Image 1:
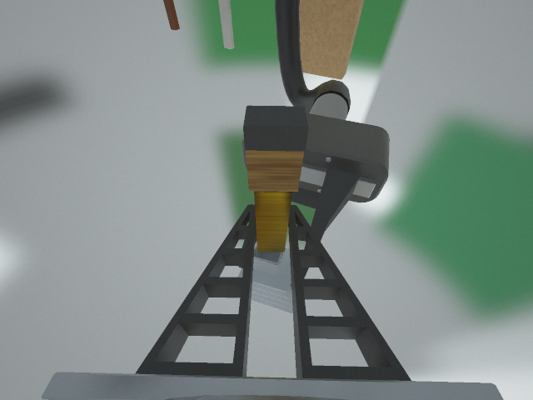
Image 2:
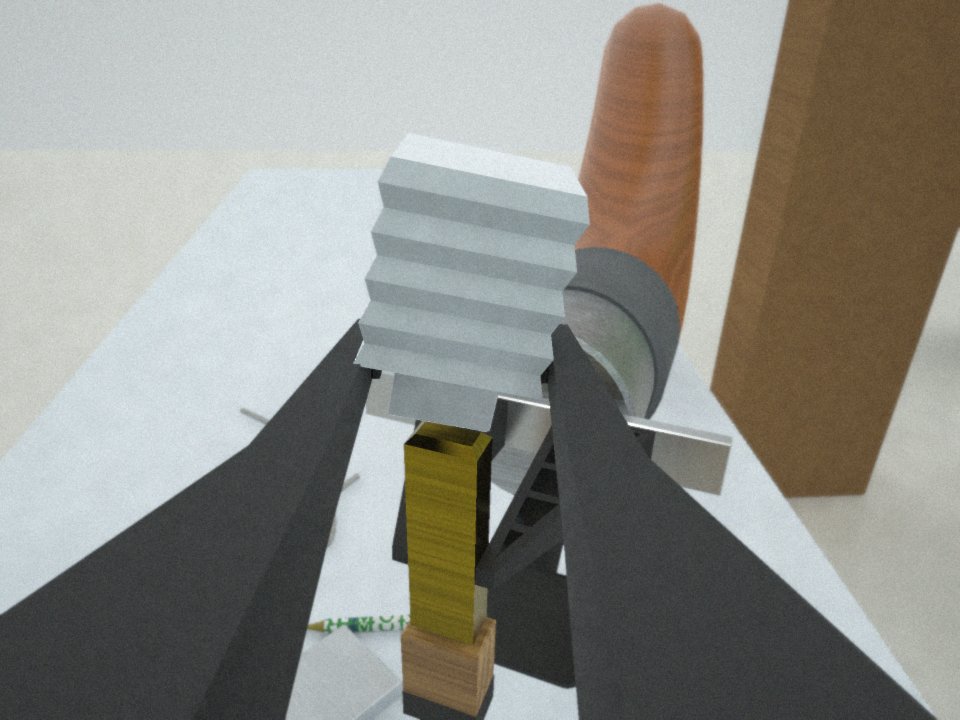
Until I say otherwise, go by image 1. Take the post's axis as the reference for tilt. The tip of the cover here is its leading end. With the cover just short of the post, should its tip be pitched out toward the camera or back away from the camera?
Out toward the camera
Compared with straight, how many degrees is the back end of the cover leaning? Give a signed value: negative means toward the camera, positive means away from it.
-7°
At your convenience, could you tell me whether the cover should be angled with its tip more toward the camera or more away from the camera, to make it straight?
Toward
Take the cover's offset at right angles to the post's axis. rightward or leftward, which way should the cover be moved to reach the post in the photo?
rightward
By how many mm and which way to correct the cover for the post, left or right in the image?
2.4 mm right
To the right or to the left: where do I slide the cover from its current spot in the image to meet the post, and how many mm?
To the right, 2.4 mm
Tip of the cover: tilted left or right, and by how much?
Left by 8°
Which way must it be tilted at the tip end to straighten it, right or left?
right
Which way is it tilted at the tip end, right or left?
left
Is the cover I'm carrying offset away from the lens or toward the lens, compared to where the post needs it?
It's offset toward the lens.
